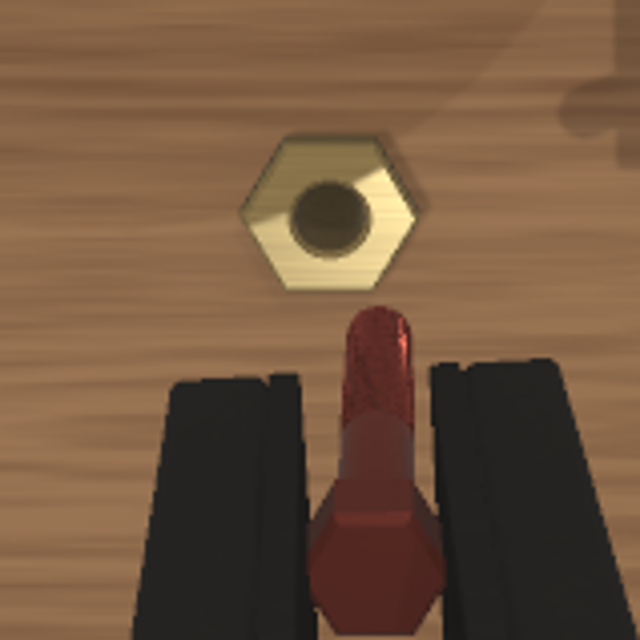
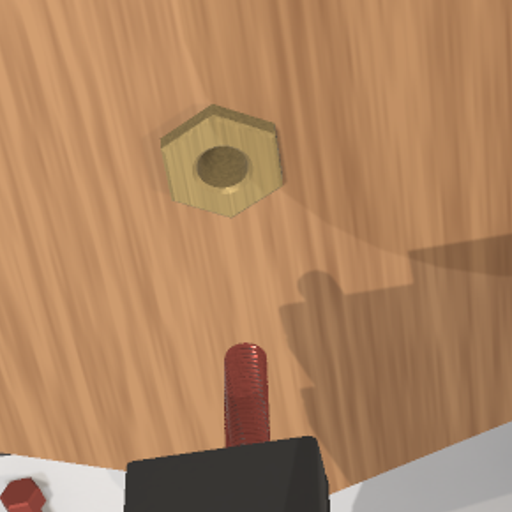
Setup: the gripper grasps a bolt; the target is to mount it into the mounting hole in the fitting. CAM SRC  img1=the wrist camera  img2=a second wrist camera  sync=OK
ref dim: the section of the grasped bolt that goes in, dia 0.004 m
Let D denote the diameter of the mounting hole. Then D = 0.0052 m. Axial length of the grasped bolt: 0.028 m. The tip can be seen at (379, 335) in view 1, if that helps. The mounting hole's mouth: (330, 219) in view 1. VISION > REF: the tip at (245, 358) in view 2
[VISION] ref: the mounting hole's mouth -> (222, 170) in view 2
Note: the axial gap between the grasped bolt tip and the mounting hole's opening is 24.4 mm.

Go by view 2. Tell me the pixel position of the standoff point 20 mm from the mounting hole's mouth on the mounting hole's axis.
(229, 306)

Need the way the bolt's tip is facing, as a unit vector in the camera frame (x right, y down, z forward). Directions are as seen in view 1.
[0.03, -0.23, 0.97]

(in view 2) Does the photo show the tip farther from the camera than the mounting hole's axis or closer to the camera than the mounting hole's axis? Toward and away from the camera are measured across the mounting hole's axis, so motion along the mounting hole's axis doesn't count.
farther

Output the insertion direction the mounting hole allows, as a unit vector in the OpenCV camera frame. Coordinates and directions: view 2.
[-0.03, -0.73, 0.68]

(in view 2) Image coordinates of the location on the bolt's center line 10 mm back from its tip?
(247, 434)

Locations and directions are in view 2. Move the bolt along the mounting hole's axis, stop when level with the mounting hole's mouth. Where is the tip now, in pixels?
(236, 188)

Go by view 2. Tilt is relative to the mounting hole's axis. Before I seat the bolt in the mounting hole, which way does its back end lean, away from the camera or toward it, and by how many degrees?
Toward the camera, by 3 degrees.

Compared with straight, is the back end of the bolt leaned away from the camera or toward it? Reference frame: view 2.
Toward the camera

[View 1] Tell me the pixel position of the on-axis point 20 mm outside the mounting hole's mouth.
(335, 324)

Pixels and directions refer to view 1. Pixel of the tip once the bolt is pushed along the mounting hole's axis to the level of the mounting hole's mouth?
(364, 206)

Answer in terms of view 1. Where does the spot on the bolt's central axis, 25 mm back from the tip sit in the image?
(374, 547)

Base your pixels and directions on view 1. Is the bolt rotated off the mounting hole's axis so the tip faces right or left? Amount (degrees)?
right, 3 degrees
